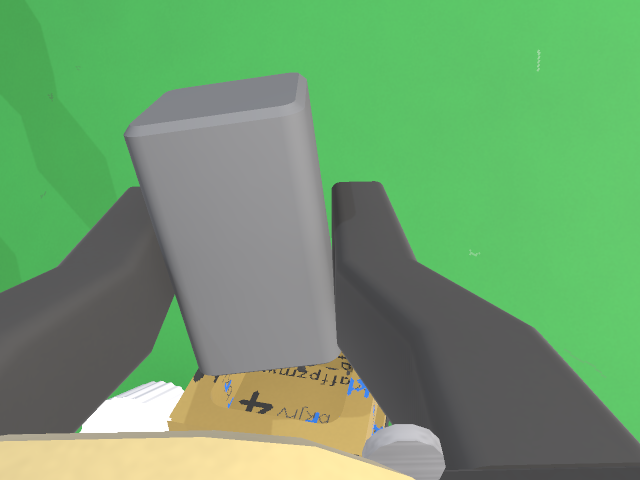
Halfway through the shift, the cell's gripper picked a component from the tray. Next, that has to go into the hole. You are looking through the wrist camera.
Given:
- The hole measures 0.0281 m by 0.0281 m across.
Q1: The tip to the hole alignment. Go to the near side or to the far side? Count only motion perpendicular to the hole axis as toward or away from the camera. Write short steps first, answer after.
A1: Tip at [274, 328], hole at [288, 366]
Gap along the axis ≈ 13.4 mm
Pushed straight in, it lands at [278, 377]
Its miss has a component of 10.1 px to the near side
Scale that way ≈ 3.25 px/mm
Offset = 10.1 / 3.25 = 3.1 mm
Answer: Far side
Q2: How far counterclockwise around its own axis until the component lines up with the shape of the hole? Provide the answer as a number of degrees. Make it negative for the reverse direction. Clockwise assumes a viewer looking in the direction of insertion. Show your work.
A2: Across its tip, its midline runs from [215, 335] to [334, 321]
Matched to the hole, that would run from [219, 326] to [332, 330]
So it's rolled about 13° counterclockwise
Answer: -13
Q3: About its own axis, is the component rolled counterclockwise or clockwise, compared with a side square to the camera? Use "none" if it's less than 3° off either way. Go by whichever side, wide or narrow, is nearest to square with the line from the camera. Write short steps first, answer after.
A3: Across its tip, its midline runs from [215, 335] to [334, 321]
Square to the camera, that would run from [215, 342] to [332, 314]
So it's rolled about 12° clockwise
Answer: Clockwise
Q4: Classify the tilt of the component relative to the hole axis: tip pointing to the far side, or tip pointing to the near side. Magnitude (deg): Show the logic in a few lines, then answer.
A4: Tip at [274, 328]
30 mm back along its center line: [244, 193]
If it were straight, that would be at [263, 193]
The difference has a component of 2.7 px to the far side
At about 2.35 px/mm, that's 2.7 / 2.35 = 1.1 mm
Its back end leans asin(1.1 / 30) = 2° that way, so its tip points to the near side
Answer: Near side, 2°
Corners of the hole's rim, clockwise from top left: [250, 319], [361, 334], [338, 426], [203, 404]
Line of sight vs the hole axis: 47°
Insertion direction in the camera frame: [0.02, 0.87, 0.49]
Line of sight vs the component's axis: 54°
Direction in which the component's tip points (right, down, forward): [0.14, 0.87, 0.47]
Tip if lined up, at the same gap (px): [285, 318]
